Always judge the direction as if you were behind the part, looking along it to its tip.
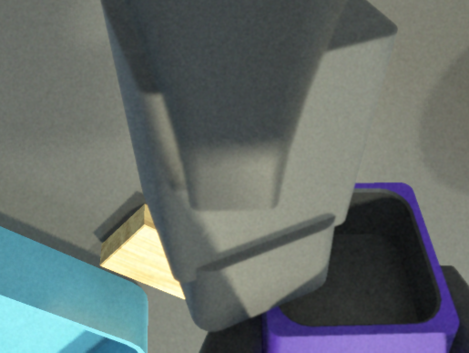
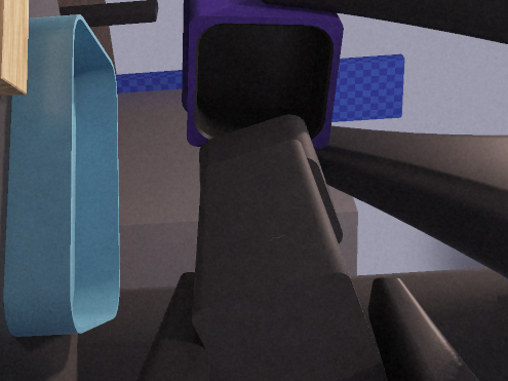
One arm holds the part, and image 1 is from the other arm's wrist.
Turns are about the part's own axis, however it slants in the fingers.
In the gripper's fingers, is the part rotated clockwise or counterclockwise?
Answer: Counterclockwise
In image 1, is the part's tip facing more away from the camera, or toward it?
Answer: Away
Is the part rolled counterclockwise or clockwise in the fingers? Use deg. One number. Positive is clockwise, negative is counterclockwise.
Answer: -22.0
